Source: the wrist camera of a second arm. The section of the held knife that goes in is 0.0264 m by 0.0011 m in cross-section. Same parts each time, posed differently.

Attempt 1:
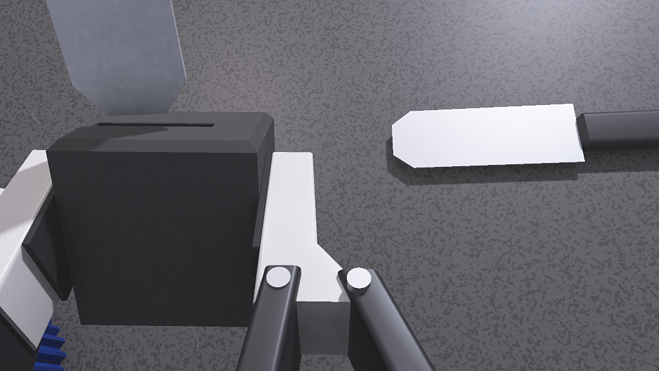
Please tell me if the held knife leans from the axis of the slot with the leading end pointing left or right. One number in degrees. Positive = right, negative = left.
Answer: +6

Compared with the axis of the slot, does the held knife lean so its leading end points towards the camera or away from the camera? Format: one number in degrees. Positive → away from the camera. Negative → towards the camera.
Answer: +7

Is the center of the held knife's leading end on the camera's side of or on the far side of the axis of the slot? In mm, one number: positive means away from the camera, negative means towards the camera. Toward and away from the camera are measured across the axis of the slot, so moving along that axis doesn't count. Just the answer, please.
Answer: -0.4
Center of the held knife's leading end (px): (137, 114)

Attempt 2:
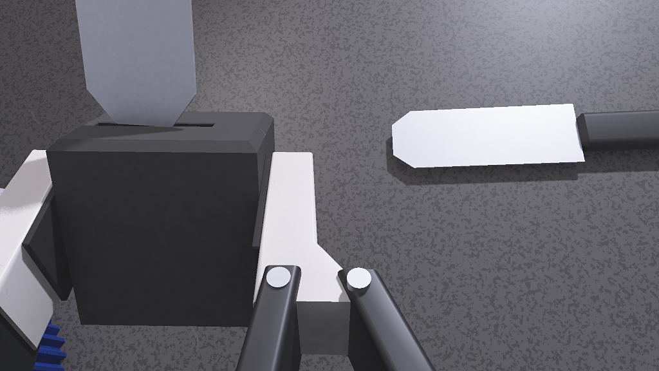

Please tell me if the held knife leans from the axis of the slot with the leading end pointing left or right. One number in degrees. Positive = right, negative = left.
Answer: -2

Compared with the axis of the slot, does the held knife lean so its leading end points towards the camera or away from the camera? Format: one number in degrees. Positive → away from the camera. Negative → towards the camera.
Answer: -1

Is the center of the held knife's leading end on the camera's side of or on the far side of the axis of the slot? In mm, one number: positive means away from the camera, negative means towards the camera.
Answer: -1.5
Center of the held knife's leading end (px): (144, 125)

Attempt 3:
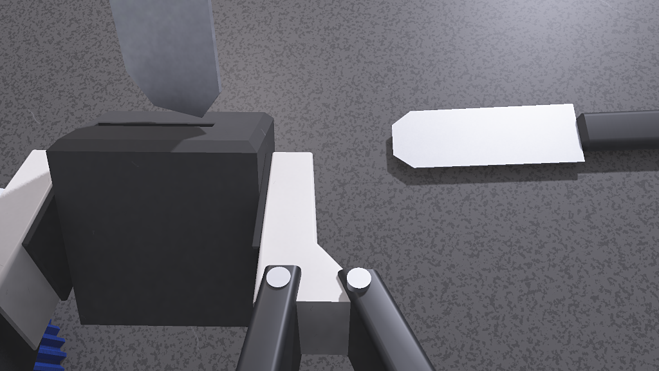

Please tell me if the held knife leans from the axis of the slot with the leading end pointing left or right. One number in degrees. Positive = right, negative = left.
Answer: +4

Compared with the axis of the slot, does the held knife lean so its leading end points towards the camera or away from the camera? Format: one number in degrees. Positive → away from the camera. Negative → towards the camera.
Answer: +15
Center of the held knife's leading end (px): (178, 111)

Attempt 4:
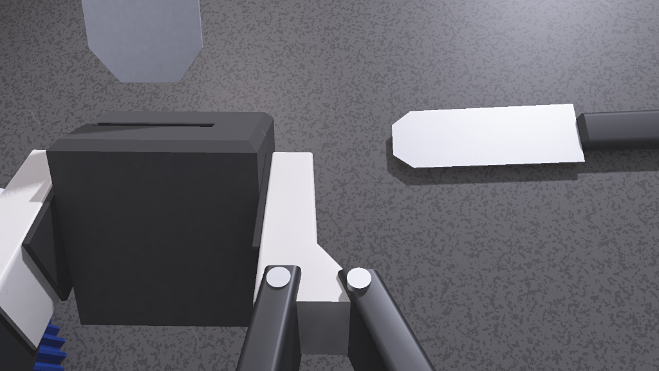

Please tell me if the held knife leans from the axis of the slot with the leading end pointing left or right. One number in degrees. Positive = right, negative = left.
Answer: 0

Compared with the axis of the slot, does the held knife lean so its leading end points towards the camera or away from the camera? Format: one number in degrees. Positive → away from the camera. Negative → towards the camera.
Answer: -1

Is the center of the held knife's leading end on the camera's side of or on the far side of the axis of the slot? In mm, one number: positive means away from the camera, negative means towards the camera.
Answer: +2.1
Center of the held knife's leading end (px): (150, 82)
